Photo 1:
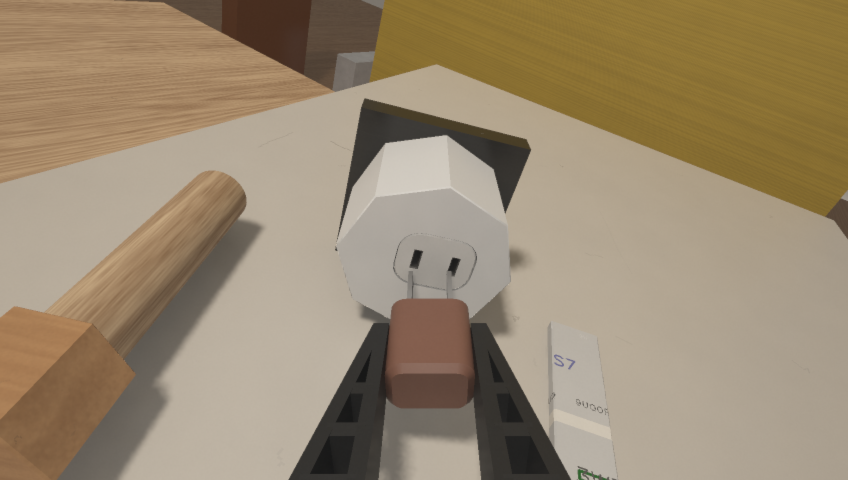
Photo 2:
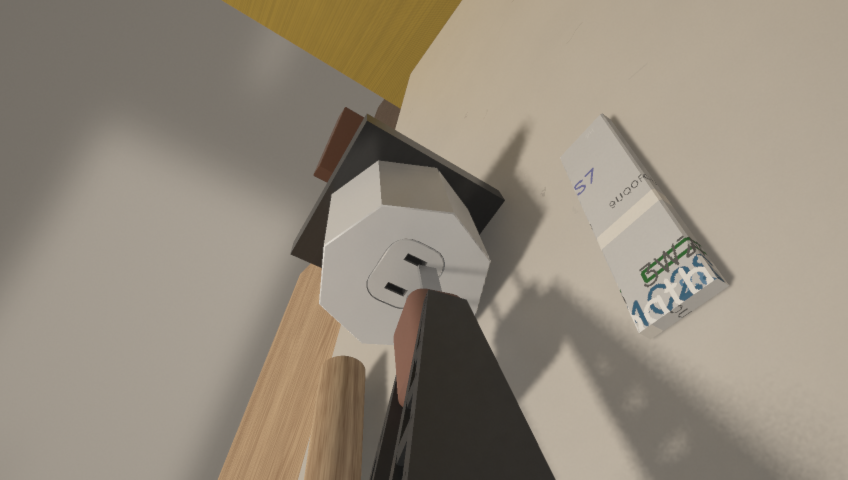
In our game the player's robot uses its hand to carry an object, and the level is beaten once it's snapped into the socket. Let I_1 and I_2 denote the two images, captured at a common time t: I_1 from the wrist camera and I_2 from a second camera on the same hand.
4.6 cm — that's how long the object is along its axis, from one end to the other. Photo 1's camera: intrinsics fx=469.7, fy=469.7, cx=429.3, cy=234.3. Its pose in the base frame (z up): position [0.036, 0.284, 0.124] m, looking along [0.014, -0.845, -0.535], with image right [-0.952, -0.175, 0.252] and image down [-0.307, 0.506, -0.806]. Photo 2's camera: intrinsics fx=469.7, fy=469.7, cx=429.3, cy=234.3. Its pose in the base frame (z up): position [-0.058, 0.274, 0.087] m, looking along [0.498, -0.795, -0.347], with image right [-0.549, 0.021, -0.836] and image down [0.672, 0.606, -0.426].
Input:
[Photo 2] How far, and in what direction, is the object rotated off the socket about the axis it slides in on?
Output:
15 degrees counterclockwise
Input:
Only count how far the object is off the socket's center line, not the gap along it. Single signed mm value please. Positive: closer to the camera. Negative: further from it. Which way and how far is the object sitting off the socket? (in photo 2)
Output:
-4.0
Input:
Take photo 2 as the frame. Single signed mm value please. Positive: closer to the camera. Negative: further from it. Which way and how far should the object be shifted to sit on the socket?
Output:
4.0
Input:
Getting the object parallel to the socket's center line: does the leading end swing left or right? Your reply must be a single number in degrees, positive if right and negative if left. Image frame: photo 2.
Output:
0
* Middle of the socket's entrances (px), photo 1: (434,263)
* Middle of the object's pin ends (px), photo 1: (429,277)
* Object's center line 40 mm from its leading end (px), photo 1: (429,372)
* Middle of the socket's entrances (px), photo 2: (405,275)
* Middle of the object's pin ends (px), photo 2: (420,283)
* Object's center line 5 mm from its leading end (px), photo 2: (422,291)
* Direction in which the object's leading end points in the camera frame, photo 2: [-0.12, -0.47, 0.87]
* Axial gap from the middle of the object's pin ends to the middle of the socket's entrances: 0.2 mm
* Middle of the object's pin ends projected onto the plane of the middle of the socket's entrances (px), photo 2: (420,282)
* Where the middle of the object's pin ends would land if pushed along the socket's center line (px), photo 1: (429,277)
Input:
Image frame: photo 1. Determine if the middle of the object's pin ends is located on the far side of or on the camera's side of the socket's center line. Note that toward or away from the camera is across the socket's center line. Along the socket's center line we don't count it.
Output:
Far side
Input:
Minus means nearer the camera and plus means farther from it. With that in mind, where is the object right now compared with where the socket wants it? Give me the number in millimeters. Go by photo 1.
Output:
+5.8 mm
